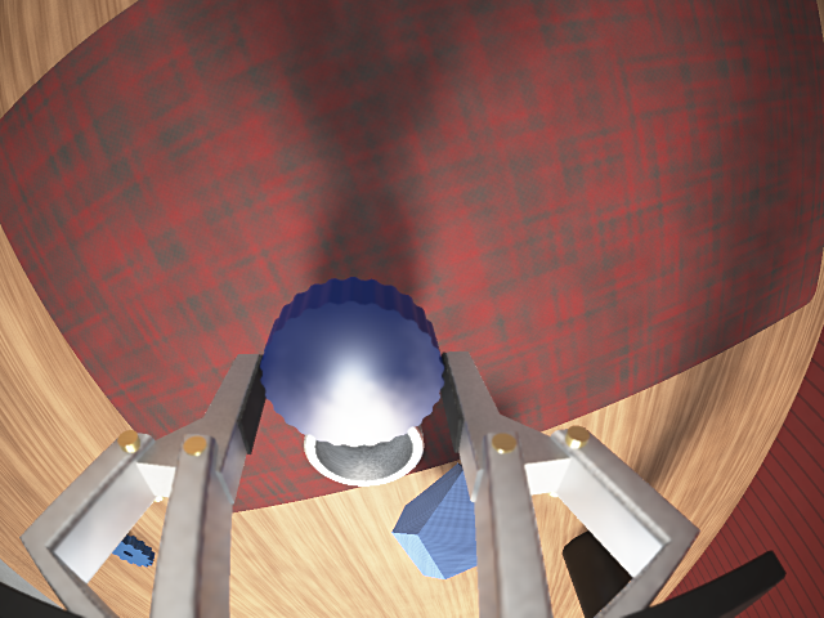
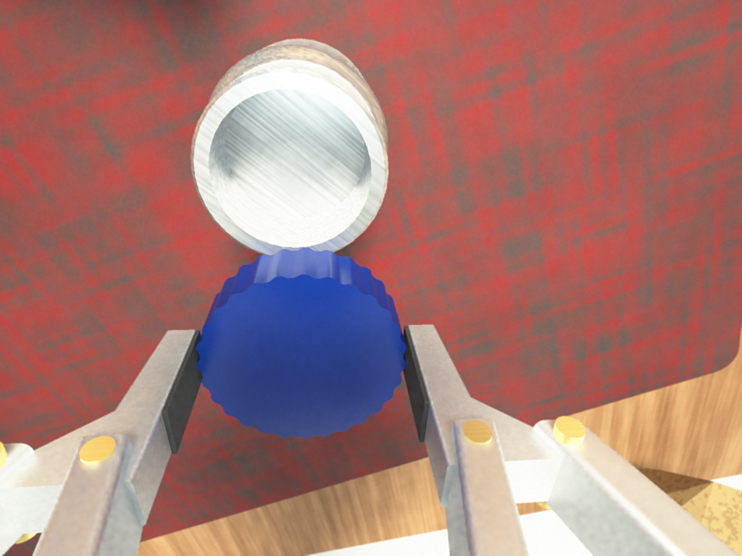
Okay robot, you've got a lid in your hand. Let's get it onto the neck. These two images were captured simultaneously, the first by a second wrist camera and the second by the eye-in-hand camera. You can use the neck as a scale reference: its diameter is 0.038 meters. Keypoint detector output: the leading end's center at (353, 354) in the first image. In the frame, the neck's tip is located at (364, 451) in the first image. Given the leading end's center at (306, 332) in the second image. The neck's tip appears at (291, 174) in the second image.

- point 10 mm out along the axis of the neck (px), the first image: (364, 475)
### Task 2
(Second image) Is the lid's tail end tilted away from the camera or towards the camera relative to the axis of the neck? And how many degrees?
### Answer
towards, 1°
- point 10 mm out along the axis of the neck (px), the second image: (288, 191)
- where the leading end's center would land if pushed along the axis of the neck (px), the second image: (306, 331)
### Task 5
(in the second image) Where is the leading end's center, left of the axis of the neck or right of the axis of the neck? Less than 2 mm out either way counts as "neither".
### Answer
right
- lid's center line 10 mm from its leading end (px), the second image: (304, 359)
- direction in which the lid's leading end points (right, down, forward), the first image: [-0.09, -0.48, 0.87]
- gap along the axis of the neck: 0.4 mm
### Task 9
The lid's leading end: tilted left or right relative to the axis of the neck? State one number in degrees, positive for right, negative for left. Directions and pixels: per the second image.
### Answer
0
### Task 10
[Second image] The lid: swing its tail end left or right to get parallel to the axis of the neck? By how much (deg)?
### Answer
0°
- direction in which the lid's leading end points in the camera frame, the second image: [-0.09, -0.48, 0.87]
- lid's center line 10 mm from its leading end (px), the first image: (352, 378)
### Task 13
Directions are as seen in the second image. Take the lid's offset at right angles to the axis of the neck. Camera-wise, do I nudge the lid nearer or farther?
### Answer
nearer
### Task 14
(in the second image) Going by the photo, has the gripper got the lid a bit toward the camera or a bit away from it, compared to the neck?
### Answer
A bit away from the camera, 36.9 mm.
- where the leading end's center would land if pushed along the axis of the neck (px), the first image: (353, 353)
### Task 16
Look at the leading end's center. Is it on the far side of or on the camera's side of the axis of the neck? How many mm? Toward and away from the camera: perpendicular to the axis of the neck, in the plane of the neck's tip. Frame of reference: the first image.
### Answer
camera's side, 37.3 mm
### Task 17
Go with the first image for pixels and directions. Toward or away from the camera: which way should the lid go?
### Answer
Away from the camera
